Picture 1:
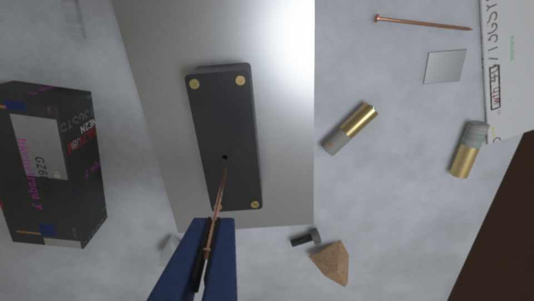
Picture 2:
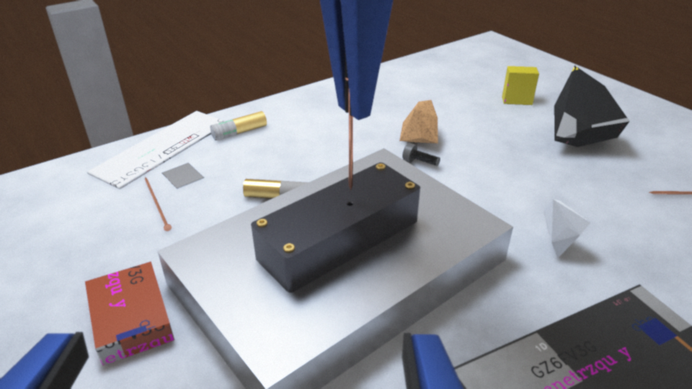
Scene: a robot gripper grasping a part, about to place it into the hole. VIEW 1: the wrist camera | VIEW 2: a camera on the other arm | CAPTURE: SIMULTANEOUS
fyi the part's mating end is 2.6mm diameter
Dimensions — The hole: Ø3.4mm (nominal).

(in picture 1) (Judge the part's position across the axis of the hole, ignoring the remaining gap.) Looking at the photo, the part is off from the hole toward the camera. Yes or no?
No
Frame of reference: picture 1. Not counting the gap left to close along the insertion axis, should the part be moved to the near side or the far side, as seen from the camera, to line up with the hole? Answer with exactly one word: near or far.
near
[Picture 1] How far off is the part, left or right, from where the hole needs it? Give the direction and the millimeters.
3 mm right
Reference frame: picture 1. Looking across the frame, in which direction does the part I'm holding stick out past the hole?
To the right.
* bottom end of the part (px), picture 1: (226, 166)
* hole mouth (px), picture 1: (224, 157)
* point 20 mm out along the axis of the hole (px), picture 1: (220, 173)
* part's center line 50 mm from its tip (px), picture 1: (214, 218)
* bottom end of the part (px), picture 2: (350, 190)
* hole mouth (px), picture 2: (350, 203)
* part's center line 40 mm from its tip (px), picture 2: (350, 131)
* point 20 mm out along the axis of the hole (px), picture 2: (350, 175)
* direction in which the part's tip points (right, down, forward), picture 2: [0.00, 0.80, 0.60]
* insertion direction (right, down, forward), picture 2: [0.00, 0.80, 0.60]
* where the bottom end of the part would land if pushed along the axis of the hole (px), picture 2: (350, 200)
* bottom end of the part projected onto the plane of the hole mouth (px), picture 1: (227, 160)
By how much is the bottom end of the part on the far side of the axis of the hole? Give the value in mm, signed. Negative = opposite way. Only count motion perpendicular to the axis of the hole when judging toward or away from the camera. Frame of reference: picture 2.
+3
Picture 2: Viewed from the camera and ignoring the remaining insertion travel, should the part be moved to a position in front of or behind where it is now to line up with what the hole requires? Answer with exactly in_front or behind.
in_front
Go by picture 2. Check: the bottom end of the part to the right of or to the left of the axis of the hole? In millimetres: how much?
0 mm
